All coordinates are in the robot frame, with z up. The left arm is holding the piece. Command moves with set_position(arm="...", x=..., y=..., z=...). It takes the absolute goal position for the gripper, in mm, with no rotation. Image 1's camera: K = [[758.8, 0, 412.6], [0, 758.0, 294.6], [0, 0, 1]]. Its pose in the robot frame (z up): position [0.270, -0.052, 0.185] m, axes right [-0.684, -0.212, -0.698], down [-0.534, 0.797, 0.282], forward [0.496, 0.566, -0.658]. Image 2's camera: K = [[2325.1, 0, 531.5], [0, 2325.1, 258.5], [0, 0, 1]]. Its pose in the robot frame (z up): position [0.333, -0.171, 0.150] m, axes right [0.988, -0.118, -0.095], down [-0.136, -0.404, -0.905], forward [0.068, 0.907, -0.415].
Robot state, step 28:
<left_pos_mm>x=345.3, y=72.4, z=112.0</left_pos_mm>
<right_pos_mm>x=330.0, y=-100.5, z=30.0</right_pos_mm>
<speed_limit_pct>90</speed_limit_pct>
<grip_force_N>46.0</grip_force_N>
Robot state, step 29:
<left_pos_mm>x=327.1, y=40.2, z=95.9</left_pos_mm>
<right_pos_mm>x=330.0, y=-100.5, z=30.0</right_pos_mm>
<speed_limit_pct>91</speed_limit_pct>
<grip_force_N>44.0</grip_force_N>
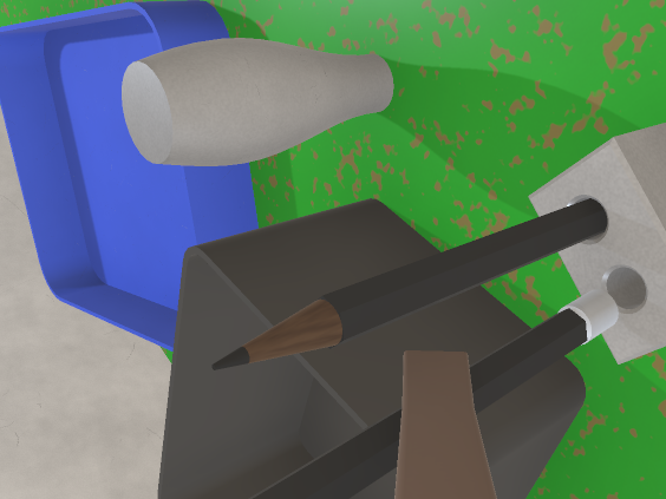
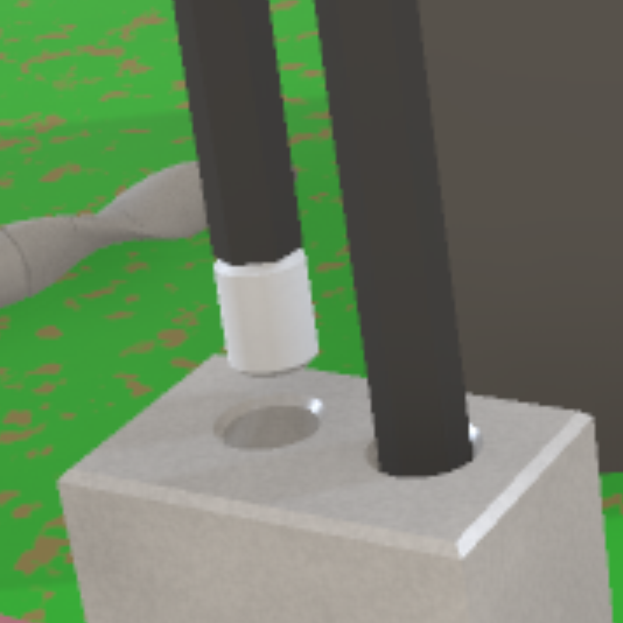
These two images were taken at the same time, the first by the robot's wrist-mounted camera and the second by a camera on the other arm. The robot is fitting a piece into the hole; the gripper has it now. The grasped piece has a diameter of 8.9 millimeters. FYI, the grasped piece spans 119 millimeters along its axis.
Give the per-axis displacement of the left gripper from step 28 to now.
x=-18.2, y=-32.2, z=-16.1

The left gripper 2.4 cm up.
set_position(arm="left", x=327.1, y=40.2, z=119.9)

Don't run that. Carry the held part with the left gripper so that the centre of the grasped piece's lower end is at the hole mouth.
set_position(arm="left", x=326.0, y=36.1, z=91.8)
